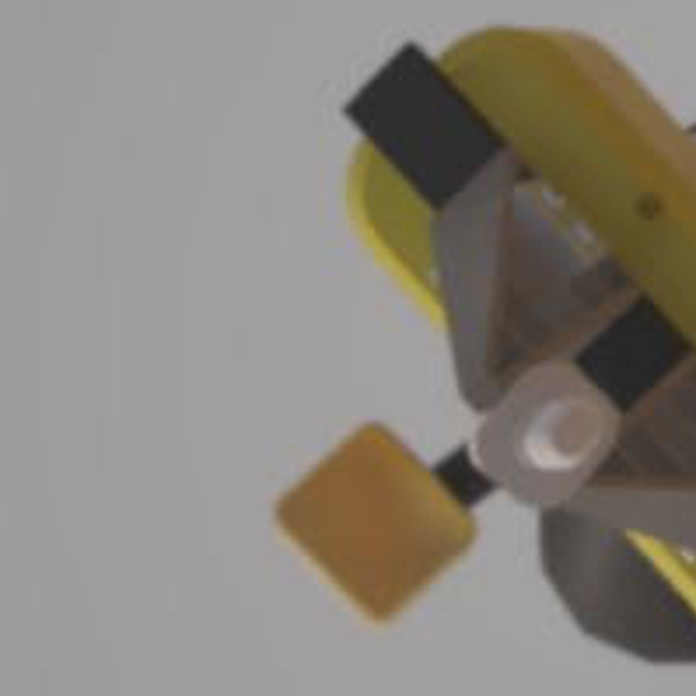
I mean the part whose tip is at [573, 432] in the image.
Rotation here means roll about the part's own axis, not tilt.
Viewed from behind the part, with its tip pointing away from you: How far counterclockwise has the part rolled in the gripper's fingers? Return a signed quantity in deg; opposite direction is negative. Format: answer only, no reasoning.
-8
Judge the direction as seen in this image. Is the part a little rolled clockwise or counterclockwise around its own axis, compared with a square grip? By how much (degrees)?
Counterclockwise, 8°
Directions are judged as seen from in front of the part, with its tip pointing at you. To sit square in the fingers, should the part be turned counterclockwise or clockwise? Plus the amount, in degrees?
Clockwise, 8°
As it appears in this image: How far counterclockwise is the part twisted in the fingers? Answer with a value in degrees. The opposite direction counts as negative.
8
